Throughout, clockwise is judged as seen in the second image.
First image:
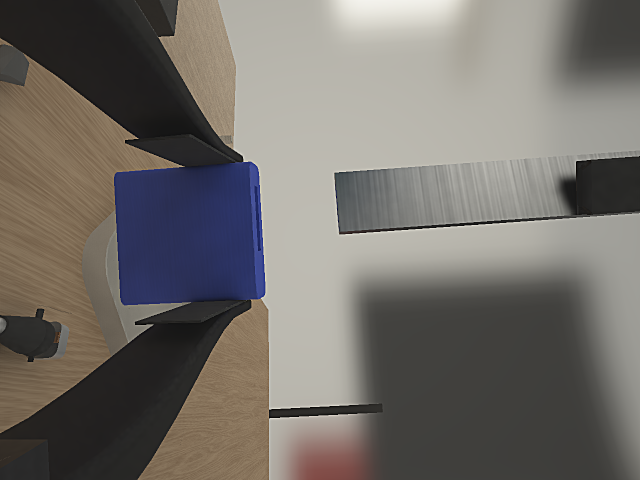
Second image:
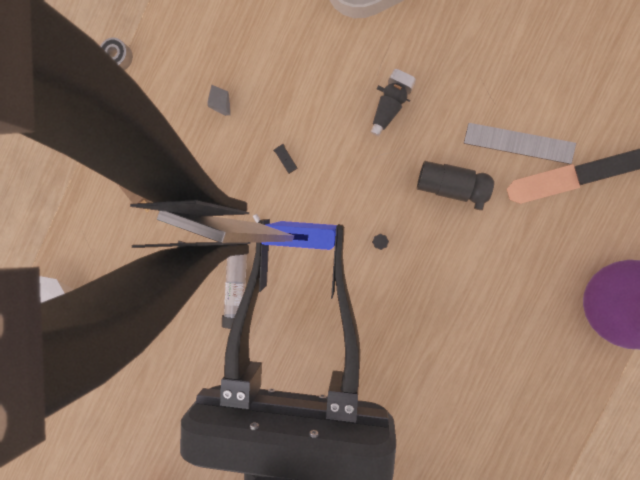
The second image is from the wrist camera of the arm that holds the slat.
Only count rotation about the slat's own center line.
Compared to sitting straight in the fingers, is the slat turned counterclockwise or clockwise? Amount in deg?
Clockwise, 21°
